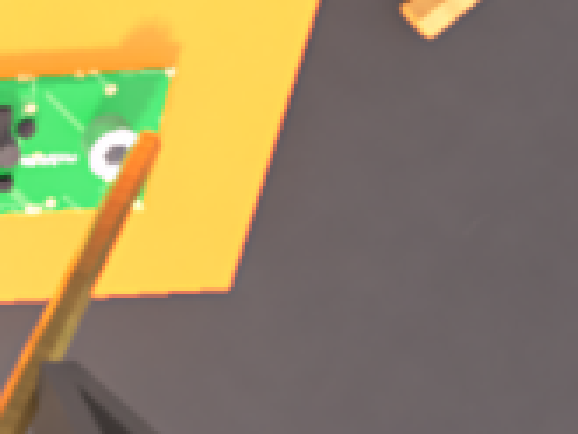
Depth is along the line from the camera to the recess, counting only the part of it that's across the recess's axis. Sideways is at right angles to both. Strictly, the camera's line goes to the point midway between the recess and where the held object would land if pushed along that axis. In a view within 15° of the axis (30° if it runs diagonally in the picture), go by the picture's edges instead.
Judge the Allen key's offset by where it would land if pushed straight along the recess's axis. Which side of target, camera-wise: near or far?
Near.

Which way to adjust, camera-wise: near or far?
Far.

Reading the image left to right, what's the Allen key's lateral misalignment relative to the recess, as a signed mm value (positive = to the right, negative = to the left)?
+4.5 mm

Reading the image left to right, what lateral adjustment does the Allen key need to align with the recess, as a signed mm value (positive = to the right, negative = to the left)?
-4.5 mm

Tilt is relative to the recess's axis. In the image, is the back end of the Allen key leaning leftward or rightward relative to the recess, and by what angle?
Leftward, 26°
